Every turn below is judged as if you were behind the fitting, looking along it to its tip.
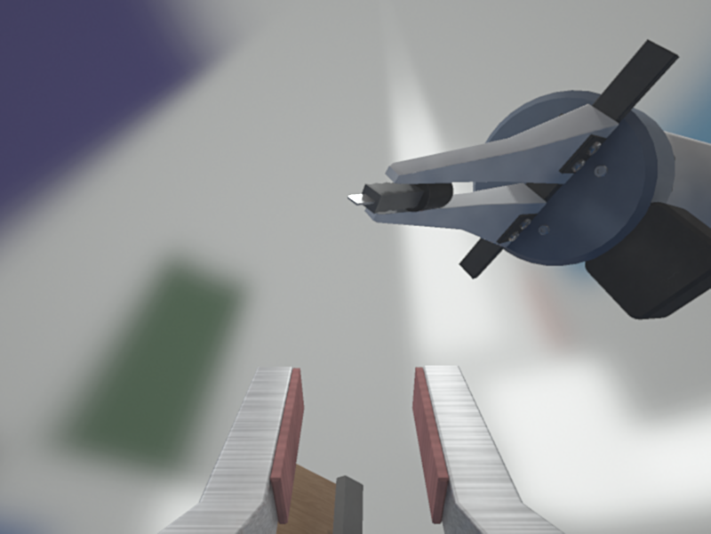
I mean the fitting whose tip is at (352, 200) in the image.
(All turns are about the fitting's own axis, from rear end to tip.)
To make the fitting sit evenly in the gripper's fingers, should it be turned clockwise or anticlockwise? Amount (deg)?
anticlockwise, 8.8°
